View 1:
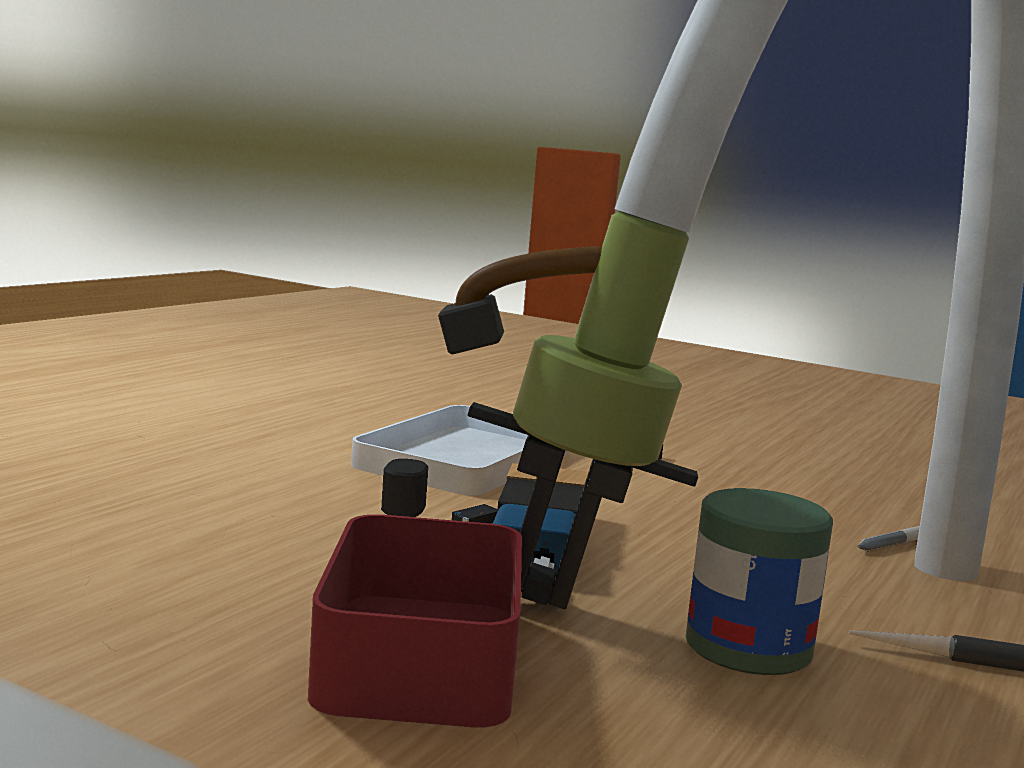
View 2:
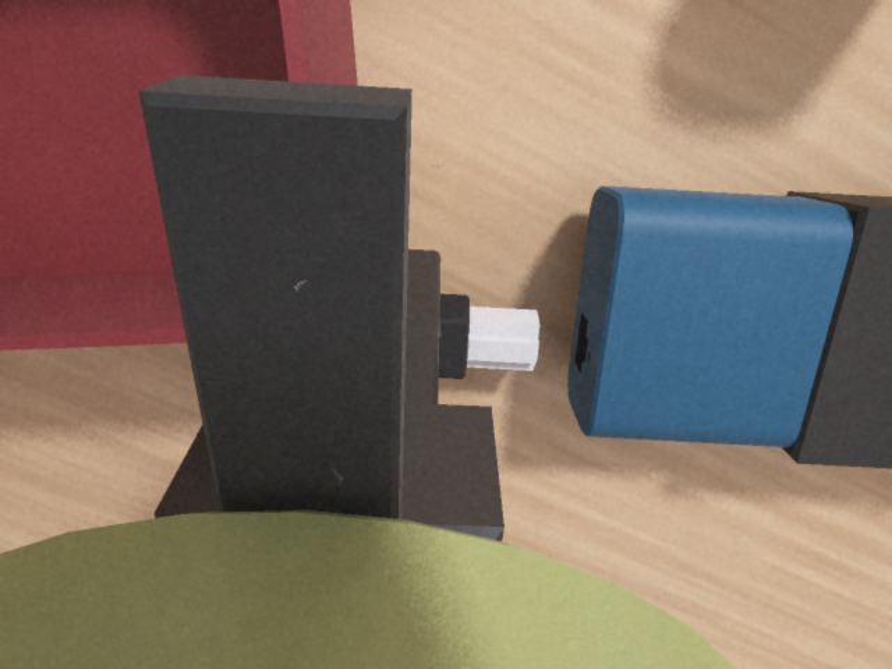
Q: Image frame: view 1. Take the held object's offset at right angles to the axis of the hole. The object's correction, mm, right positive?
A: -1 mm
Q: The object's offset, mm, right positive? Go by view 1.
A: 1 mm
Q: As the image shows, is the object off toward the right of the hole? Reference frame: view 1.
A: Yes
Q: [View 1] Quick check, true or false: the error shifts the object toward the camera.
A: False
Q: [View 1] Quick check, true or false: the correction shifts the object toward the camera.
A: True
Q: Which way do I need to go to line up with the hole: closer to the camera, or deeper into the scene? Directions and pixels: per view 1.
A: Closer to the camera.
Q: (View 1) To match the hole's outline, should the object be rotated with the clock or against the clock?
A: against
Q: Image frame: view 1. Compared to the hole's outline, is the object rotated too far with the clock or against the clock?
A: with
